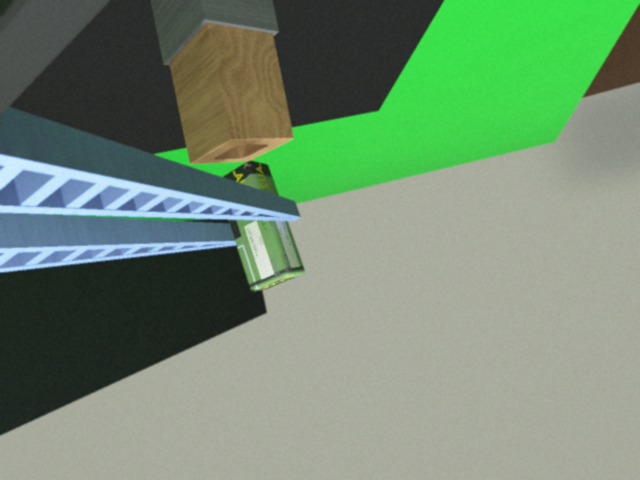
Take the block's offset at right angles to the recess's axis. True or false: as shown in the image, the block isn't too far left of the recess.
False
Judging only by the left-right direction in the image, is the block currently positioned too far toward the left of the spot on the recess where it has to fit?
Yes
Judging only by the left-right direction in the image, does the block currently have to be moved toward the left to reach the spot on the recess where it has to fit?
No
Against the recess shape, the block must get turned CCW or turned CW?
CCW
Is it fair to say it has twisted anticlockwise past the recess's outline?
No
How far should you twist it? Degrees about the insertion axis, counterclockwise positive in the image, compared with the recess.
+22
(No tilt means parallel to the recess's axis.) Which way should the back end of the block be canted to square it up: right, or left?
It should be canted left.
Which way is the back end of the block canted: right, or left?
It's canted right.
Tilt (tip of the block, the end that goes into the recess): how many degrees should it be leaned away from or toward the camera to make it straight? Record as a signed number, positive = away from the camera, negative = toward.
-11°
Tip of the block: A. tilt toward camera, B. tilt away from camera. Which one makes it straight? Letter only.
A
